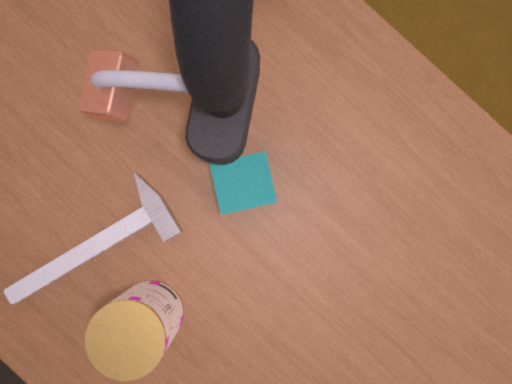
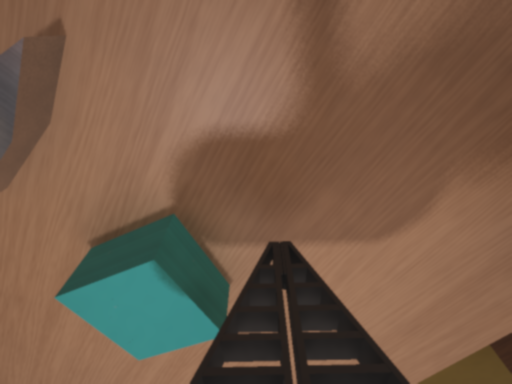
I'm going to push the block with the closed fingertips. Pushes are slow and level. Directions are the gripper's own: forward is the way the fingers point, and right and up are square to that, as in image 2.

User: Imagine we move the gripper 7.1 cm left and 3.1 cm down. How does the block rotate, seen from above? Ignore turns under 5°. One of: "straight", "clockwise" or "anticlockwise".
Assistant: straight

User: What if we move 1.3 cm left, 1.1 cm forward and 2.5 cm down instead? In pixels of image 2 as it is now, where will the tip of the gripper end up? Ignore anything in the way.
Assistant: [254, 267]

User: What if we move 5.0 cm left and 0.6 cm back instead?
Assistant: [175, 260]

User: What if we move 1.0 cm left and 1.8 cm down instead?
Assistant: [259, 275]
